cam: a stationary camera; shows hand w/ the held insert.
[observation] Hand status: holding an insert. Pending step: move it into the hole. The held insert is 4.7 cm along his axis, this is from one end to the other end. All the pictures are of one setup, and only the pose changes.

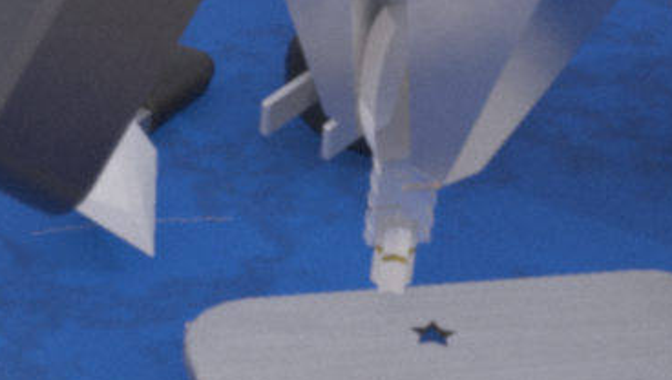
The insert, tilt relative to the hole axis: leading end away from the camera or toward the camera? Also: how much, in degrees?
0 degrees
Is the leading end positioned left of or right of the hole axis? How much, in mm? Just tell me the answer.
left, 7.6 mm
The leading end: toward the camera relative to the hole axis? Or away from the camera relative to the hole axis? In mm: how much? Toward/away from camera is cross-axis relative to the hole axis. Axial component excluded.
toward, 2.8 mm
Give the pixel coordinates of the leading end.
(390, 284)
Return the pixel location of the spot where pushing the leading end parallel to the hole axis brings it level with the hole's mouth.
(383, 337)
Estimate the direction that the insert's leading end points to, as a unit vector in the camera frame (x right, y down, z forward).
[-0.01, 0.82, 0.57]

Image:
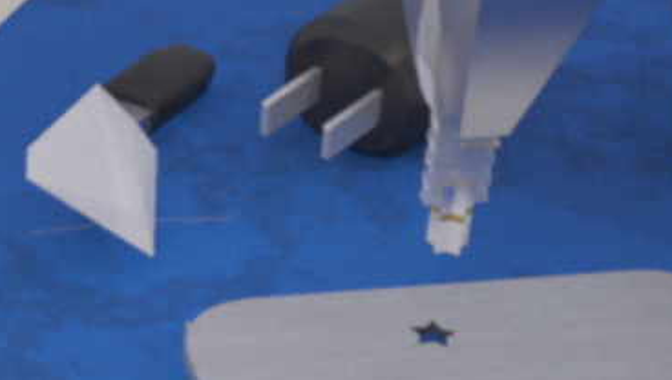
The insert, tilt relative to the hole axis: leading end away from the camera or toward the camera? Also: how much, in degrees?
0 degrees
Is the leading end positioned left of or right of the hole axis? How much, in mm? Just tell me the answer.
0.0 mm
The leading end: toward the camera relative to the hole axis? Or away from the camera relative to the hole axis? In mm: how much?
0.0 mm
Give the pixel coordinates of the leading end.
(446, 245)
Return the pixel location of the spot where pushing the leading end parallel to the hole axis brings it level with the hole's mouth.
(433, 334)
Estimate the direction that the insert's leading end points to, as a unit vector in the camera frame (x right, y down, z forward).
[-0.01, 0.82, 0.57]

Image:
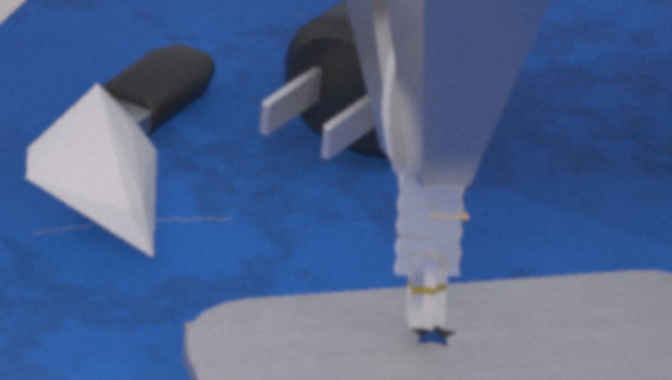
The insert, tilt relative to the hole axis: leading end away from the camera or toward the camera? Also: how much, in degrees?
toward, 15 degrees
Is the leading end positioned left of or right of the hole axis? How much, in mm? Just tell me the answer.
left, 1.6 mm
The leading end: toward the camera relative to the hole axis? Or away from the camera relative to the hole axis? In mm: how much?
toward, 0.6 mm
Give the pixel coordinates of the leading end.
(423, 324)
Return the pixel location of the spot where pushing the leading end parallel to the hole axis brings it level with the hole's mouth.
(422, 334)
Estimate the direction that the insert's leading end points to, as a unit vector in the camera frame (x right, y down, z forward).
[0.01, 0.94, 0.34]

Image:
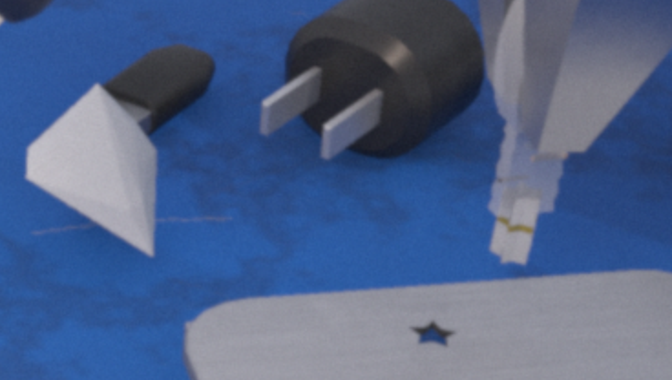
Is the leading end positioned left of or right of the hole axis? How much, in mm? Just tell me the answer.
right, 9.8 mm
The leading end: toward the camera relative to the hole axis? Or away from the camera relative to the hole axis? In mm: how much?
away, 8.7 mm
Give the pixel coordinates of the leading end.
(510, 254)
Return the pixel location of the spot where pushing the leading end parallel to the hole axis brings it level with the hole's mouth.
(500, 313)
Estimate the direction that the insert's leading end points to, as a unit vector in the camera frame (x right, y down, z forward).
[-0.05, 0.81, 0.58]

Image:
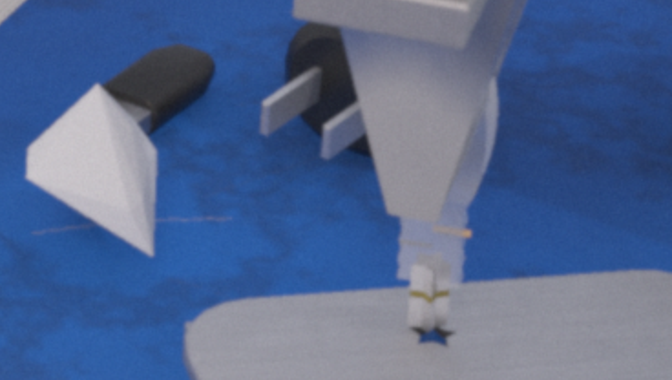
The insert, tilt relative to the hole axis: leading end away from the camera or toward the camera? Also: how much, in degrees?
away, 1 degree
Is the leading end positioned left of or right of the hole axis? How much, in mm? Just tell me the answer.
left, 1.3 mm
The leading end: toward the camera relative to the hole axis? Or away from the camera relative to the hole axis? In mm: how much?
away, 2.3 mm
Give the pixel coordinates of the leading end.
(426, 322)
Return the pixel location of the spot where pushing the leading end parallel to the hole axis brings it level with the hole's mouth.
(426, 325)
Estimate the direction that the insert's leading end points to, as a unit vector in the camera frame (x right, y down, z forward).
[0.06, 0.81, 0.58]

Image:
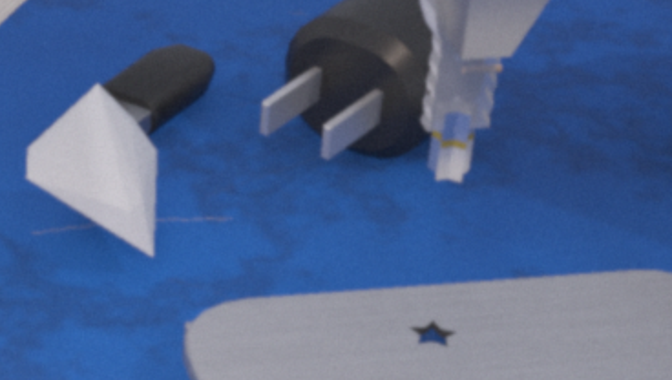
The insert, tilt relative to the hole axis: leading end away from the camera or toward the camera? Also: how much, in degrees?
0 degrees
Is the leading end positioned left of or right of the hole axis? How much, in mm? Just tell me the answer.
left, 1.4 mm
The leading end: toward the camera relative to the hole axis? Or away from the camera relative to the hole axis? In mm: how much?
away, 3.0 mm
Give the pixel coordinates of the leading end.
(448, 172)
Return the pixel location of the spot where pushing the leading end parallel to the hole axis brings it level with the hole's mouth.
(425, 322)
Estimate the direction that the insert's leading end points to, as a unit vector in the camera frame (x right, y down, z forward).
[-0.01, 0.82, 0.57]

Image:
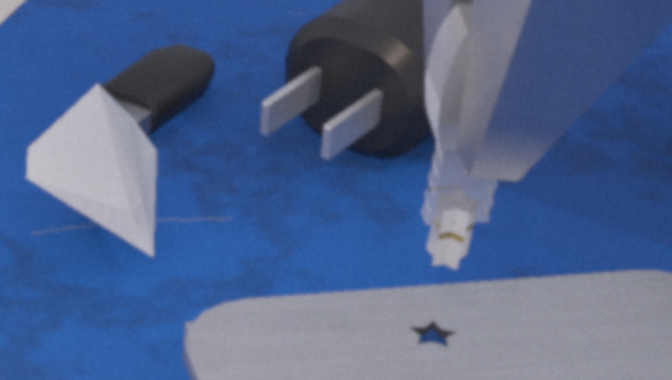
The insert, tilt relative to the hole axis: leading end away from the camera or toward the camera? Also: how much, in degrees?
away, 10 degrees
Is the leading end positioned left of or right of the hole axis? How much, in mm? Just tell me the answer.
right, 0.1 mm
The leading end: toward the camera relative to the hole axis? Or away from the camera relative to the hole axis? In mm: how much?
away, 0.2 mm
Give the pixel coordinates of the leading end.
(445, 256)
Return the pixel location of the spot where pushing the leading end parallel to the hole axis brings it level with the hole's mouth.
(433, 333)
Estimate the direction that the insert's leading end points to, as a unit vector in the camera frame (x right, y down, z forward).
[-0.01, 0.69, 0.72]

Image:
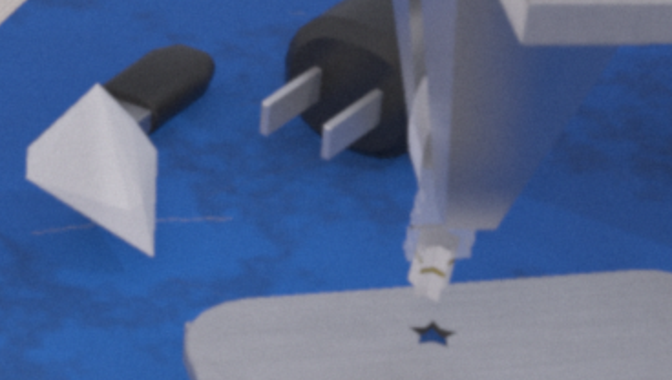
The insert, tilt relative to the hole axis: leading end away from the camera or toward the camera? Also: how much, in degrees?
away, 15 degrees
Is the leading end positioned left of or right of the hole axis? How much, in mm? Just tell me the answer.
left, 2.0 mm
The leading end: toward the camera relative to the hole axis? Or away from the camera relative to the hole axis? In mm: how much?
toward, 0.8 mm
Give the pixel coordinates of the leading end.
(427, 287)
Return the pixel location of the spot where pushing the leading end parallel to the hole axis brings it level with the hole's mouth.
(420, 335)
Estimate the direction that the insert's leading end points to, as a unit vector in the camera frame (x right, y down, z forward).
[-0.02, 0.63, 0.77]
